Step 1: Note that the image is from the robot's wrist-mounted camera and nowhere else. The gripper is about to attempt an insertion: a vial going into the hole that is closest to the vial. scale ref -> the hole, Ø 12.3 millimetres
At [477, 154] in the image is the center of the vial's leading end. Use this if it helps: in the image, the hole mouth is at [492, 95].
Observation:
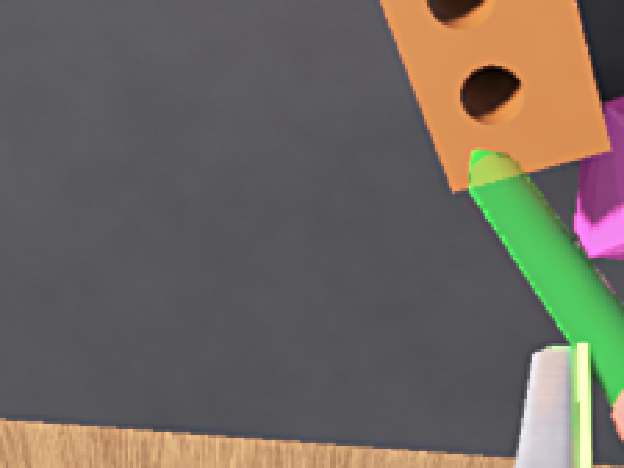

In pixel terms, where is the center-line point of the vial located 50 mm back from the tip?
[588, 312]
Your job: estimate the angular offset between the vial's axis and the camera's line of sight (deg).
34 deg
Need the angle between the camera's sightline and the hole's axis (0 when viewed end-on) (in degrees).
27 deg
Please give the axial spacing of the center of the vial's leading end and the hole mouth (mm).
14 mm
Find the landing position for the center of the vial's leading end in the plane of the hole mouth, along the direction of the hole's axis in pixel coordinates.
[474, 117]
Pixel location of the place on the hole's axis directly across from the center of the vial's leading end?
[497, 132]
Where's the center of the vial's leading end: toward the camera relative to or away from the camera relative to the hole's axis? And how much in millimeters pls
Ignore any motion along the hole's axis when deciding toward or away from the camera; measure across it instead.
Away, 4 mm
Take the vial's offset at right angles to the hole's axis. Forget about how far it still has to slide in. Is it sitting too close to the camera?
No
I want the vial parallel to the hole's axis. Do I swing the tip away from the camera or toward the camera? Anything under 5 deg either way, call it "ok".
ok
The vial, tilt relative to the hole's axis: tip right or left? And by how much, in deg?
Left, 16 deg
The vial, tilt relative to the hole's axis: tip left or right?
Left
